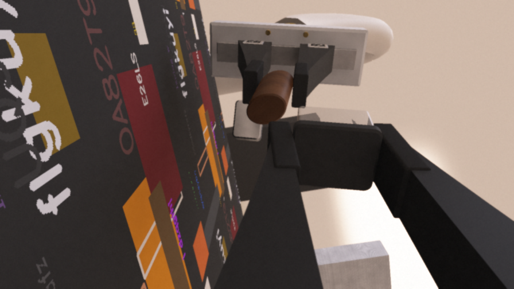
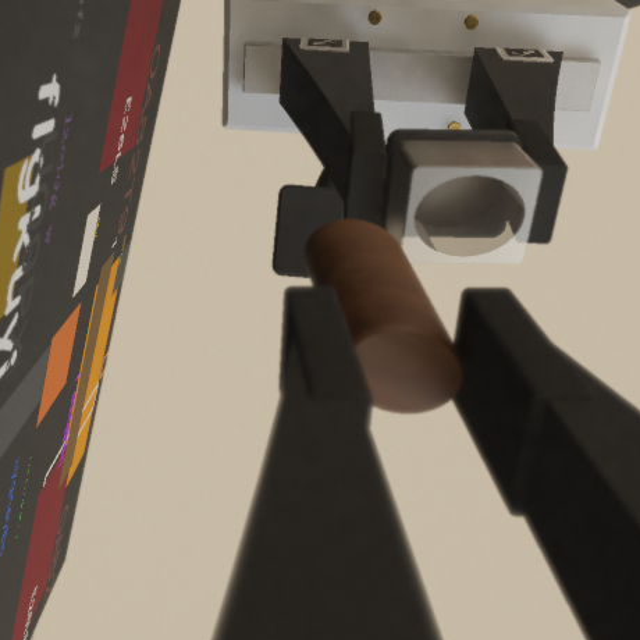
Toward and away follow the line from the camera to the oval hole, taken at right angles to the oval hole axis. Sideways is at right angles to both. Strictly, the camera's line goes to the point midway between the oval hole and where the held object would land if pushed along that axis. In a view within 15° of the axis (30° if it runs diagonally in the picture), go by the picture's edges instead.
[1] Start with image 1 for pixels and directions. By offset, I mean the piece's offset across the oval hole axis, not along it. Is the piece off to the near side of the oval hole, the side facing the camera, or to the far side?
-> far

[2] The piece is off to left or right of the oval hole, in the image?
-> Left

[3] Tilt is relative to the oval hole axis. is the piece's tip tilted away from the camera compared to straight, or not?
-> yes

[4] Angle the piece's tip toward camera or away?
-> toward

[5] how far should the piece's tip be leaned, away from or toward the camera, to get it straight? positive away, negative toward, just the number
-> -3°

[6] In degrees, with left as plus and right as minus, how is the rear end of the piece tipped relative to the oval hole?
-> -4°
